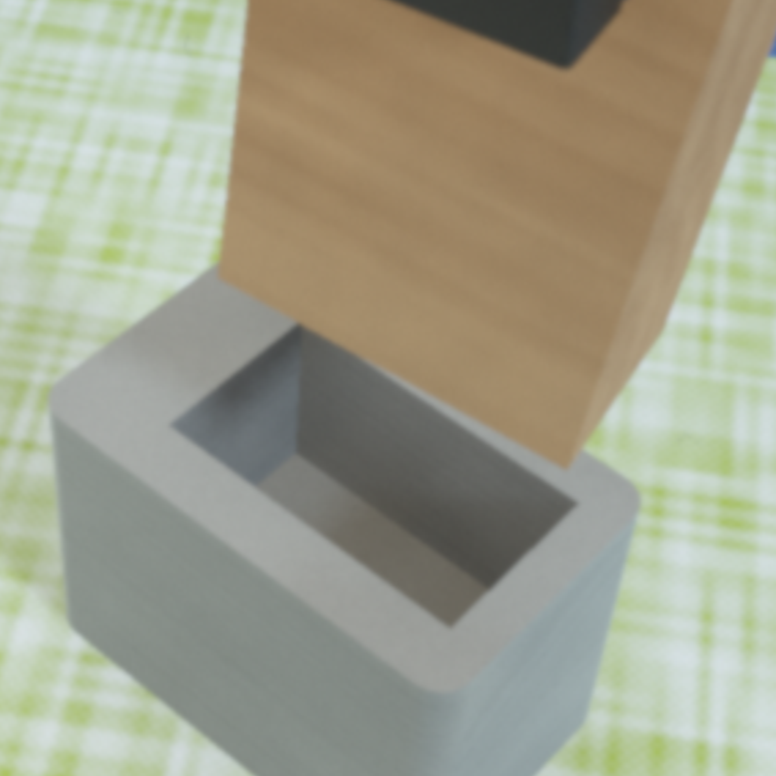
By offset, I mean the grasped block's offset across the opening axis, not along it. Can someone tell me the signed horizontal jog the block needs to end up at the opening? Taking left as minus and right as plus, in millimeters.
-5.4 mm
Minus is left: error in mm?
5.4 mm
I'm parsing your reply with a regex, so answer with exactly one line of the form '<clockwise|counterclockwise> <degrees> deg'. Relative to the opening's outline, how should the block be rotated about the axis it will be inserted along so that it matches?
clockwise 9.7 deg
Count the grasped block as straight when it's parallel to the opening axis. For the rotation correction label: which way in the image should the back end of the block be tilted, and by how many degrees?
Left, 4.3°
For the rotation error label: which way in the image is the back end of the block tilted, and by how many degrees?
Right, 4.3°
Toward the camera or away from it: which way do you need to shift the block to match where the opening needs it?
Away
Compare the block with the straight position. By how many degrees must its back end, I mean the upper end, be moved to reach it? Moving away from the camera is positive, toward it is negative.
+3.4°
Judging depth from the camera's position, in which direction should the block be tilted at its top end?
Away from the camera's position
